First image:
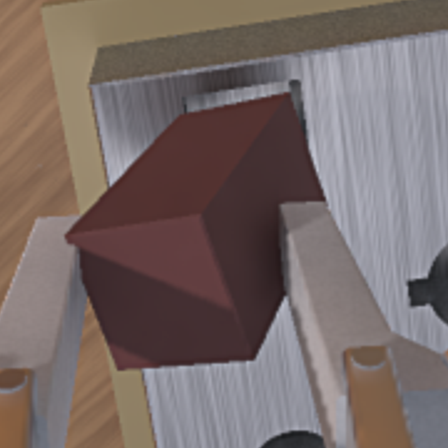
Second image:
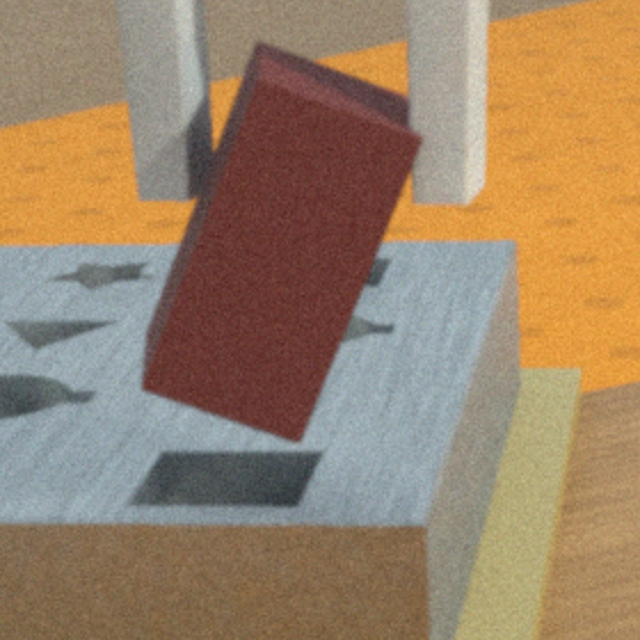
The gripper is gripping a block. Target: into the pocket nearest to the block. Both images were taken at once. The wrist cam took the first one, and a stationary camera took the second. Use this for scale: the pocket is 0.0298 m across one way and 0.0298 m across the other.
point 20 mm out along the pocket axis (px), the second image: [221, 368]
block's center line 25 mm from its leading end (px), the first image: [216, 210]
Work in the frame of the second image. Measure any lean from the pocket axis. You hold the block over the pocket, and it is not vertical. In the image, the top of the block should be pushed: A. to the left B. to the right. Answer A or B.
A
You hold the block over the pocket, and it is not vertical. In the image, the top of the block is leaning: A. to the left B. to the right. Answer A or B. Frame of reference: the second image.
B
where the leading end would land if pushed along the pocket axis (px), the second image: [226, 484]
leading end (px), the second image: [220, 389]
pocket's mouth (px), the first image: [249, 143]
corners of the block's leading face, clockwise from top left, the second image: [147, 338], [292, 388], [296, 443], [142, 391]
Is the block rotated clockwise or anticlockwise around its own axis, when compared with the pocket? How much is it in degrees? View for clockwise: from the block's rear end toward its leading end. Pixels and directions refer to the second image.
11° anticlockwise
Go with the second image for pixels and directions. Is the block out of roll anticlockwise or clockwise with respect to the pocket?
anticlockwise
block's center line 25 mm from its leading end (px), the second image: [271, 259]
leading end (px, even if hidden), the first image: [253, 158]
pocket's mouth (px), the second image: [227, 478]
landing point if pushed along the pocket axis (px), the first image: [246, 131]
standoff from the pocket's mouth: 17.2 mm
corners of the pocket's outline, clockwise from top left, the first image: [181, 97], [300, 78], [314, 188], [199, 206]
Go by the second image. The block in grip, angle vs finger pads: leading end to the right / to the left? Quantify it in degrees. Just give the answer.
23° left
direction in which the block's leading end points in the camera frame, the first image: [0.36, -0.28, 0.89]
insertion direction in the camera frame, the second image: [0.04, 0.95, 0.30]
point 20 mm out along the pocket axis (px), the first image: [257, 175]
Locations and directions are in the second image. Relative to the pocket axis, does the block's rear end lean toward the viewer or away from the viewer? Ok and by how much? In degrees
4° toward
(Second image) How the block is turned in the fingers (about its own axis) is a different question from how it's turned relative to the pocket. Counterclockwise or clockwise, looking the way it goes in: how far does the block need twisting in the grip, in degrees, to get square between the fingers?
clockwise, 18 degrees
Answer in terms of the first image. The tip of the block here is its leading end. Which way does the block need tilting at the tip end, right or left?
Left
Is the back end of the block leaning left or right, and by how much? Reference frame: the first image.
Left, 24°
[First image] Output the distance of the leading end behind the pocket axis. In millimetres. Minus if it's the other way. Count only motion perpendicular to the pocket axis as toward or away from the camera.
-3.3
